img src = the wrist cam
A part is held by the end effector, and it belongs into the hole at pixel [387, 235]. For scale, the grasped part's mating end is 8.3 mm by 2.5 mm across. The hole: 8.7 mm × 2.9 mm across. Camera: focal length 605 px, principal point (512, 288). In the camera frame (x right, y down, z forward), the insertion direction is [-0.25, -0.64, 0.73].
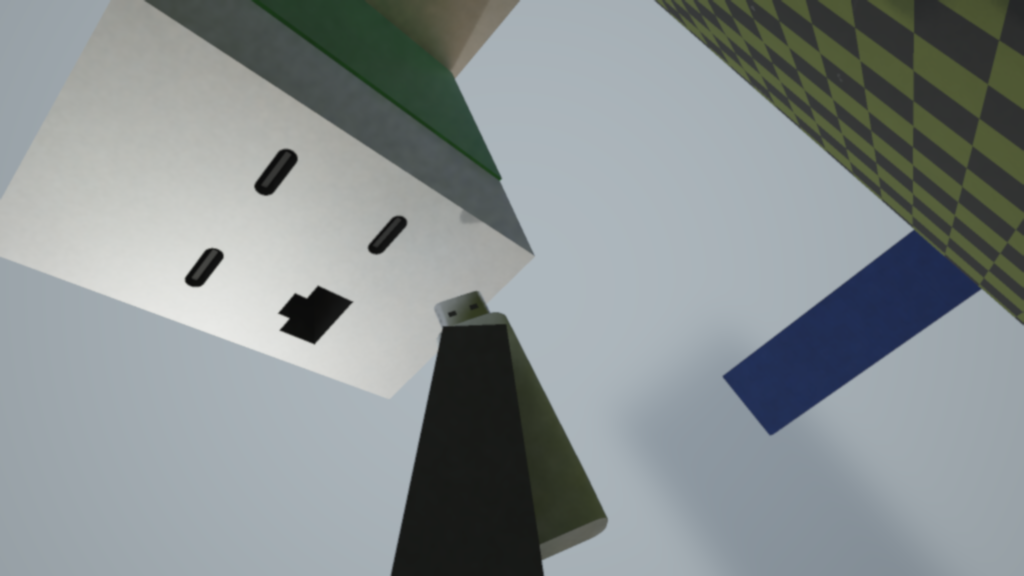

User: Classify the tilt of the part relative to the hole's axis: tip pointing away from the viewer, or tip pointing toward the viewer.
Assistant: Toward

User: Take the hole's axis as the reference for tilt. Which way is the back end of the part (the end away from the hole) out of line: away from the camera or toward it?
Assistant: Away from the camera
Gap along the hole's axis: 8.1 mm

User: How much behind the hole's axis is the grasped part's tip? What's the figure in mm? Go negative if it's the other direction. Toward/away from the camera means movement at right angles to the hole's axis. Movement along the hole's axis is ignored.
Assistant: 10.0

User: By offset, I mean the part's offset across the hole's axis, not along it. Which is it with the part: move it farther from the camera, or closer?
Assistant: Move it closer to the camera, 10.0 mm.
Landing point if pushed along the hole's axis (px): (448, 270)

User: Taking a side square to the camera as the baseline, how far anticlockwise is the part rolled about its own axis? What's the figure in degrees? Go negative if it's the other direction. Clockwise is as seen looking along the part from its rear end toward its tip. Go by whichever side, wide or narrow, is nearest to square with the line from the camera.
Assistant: -10
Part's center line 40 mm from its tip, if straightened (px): (520, 522)
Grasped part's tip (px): (457, 300)

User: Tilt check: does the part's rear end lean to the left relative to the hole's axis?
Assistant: No

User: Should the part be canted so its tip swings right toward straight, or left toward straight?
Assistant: Right

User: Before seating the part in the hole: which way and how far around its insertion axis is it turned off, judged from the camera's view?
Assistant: clockwise 41°

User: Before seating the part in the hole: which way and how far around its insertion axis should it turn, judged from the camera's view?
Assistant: counterclockwise 41°
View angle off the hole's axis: 35 degrees
